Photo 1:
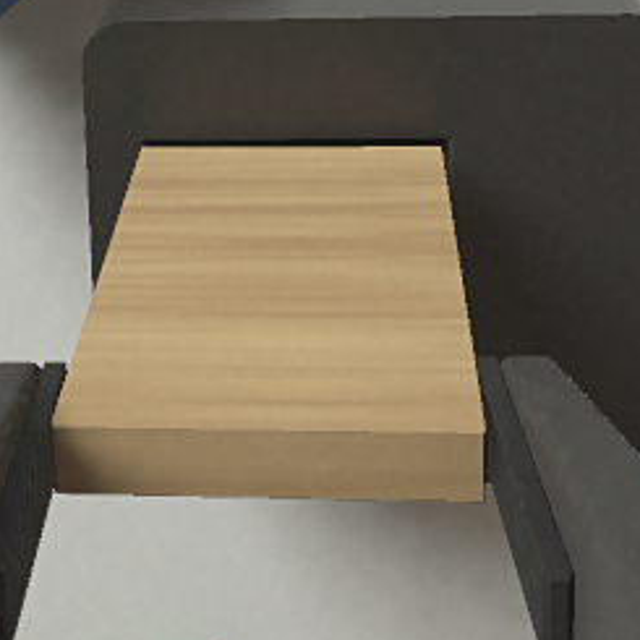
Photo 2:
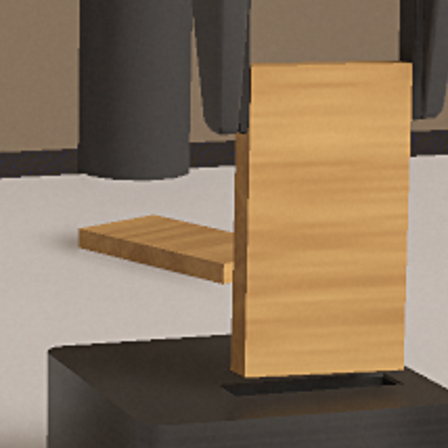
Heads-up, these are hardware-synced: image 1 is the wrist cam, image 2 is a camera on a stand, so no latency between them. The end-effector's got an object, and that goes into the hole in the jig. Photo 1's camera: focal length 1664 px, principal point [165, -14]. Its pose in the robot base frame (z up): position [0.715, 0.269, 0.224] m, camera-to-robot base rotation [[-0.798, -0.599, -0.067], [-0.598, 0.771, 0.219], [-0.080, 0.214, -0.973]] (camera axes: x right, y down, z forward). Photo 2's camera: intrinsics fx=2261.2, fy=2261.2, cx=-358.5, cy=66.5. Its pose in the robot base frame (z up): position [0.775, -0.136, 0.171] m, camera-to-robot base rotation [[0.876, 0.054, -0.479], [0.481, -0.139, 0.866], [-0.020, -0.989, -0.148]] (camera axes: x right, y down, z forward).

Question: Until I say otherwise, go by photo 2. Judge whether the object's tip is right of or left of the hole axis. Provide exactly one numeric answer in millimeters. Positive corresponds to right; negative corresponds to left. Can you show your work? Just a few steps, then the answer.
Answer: Tip at [317, 370], hole at [311, 384]
Gap along the axis ≈ 3.1 mm
Pushed straight in, it lands at [316, 385]
Its miss has a component of 5.7 px right
Scale that way ≈ 5.13 px/mm
Offset = 5.7 / 5.13 = 1.1 mm
So: +1.1
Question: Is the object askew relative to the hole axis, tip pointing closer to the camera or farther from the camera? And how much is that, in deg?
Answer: closer, 3 degrees
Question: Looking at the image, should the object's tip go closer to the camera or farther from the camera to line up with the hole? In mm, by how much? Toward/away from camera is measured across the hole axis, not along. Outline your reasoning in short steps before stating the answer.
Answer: Photo 2: tip at [317, 370], hole at [311, 384]
Photo 1: tip at [290, 172], hole at [296, 173]
Let g be the gap along the axis, d the offset away from photo 2's camera, and s the offset to the right in photo 2
s ≈ 1.1 mm
In photo 2 it looks 2.8 mm out along the axis: 0.96 g + 0.28 d = 2.8
In photo 1 it looks 0.0 mm out along the axis: 0.32 g + 0.86 d - 0.4 s = 0.0
Solving: g = 3.1 mm, d = -0.6 mm
So: farther, 0.6 mm
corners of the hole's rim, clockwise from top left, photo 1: [146, 145], [447, 142], [447, 201], [149, 202]
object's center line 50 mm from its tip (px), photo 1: [272, 384]
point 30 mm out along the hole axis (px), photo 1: [295, 269]
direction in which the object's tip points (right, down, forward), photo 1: [0.10, -0.26, 0.96]
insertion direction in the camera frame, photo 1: [0.08, -0.21, 0.97]
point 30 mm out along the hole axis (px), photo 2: [314, 240]
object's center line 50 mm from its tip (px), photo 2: [323, 126]
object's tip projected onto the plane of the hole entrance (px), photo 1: [290, 164]
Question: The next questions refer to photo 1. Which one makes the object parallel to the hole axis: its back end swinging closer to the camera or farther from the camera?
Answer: closer
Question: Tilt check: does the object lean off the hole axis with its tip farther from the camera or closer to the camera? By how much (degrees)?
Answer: closer, 3 degrees
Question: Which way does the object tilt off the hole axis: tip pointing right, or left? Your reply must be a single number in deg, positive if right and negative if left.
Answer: +1
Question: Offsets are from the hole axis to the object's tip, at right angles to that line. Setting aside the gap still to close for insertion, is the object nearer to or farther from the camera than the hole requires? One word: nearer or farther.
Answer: nearer
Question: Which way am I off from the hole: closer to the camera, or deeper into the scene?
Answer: Closer to the camera.
